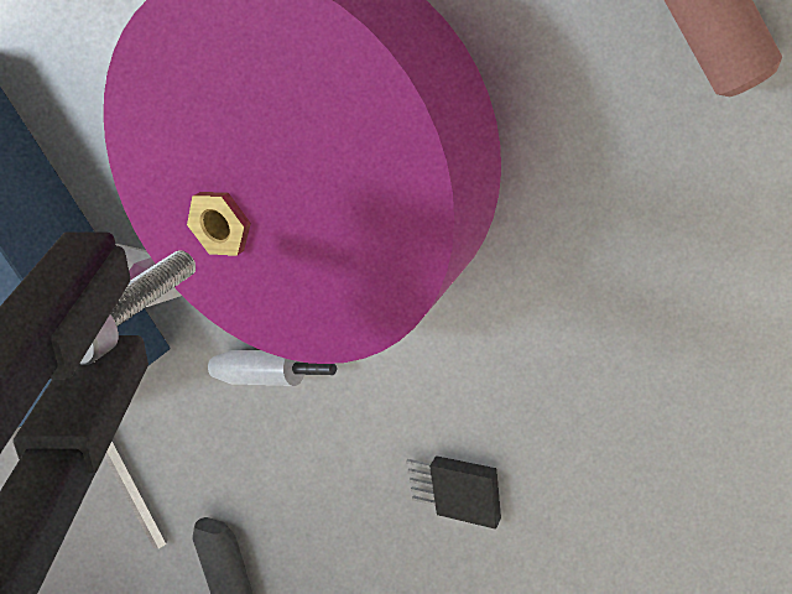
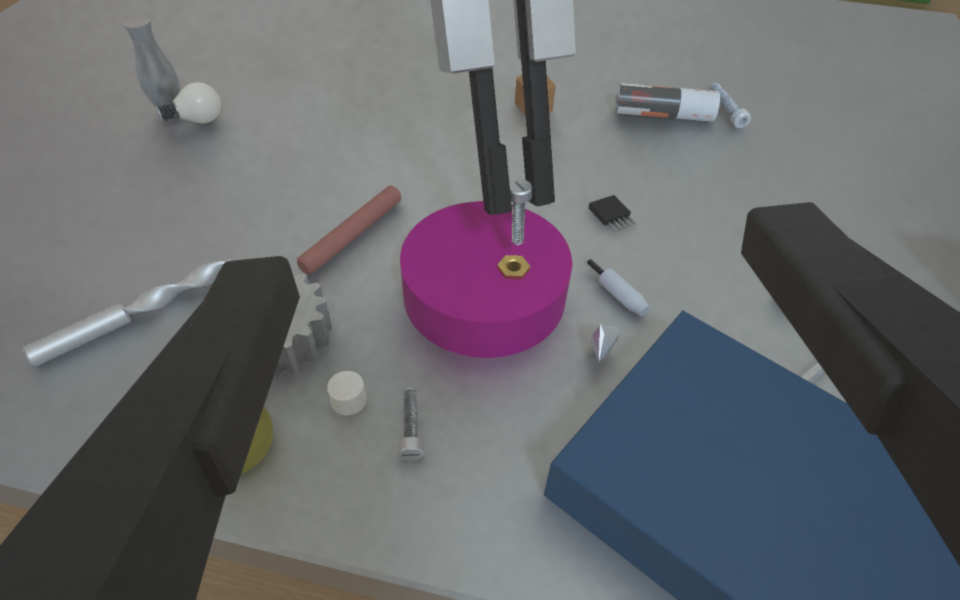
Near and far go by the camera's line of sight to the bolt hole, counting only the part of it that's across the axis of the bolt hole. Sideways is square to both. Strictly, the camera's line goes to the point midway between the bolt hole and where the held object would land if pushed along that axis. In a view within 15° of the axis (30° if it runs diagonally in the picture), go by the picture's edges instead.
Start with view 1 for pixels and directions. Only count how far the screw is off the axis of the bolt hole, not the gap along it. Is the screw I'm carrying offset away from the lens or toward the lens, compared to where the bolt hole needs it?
It's offset toward the lens.
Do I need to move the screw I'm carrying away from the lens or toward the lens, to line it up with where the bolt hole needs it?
I need to move it away from the lens.
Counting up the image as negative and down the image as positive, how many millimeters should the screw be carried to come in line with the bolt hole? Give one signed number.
-3.1 mm
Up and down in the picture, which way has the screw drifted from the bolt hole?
Down
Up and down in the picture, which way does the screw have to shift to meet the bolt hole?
Up
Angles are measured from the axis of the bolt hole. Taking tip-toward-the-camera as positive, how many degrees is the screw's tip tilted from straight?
-3 degrees
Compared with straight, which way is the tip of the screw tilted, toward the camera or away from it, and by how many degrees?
Away from the camera, 3°
